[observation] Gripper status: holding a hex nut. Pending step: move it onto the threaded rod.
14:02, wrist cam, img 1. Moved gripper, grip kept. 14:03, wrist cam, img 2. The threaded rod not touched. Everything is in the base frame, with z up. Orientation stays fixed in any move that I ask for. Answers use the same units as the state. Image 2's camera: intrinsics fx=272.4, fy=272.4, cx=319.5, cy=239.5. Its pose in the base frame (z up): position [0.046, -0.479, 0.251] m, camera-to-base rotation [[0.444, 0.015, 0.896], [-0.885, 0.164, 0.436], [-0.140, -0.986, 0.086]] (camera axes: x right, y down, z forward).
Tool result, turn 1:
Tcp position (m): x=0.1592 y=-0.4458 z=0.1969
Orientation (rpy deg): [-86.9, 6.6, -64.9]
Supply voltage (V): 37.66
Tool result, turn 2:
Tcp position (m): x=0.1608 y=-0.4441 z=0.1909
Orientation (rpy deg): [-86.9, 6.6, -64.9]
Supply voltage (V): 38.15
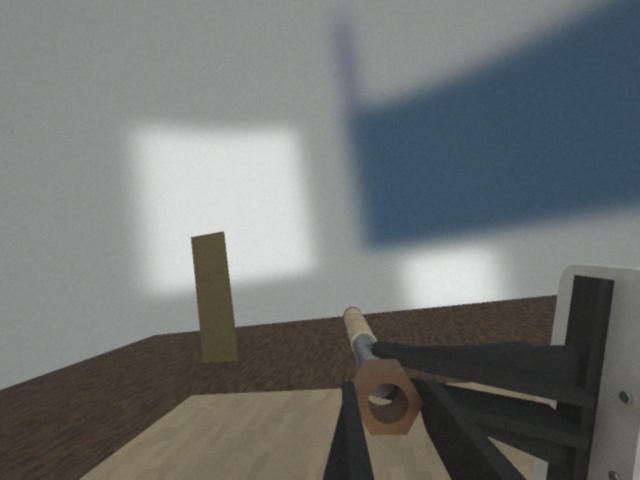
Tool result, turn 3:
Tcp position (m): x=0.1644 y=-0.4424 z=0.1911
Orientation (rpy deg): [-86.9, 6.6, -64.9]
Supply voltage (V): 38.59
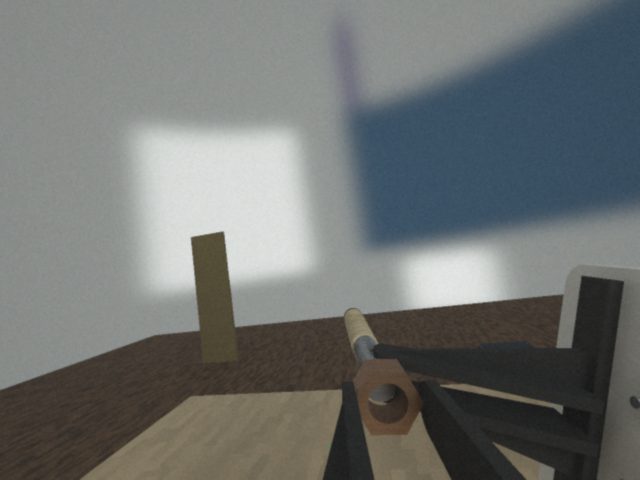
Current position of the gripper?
x=0.1644 y=-0.4424 z=0.1911
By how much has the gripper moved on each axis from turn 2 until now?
x=0.0036 y=0.0017 z=0.0002
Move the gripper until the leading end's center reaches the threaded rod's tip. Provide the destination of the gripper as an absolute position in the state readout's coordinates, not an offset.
x=0.1654 y=-0.4419 z=0.1910
